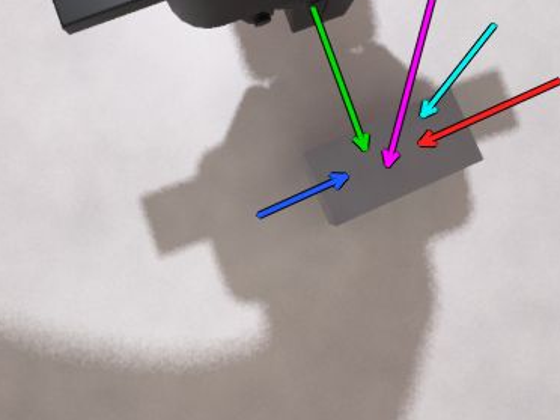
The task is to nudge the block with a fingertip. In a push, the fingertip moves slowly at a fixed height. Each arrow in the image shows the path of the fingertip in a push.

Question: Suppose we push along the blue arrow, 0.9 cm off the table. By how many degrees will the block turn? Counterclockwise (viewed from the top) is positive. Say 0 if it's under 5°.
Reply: 0
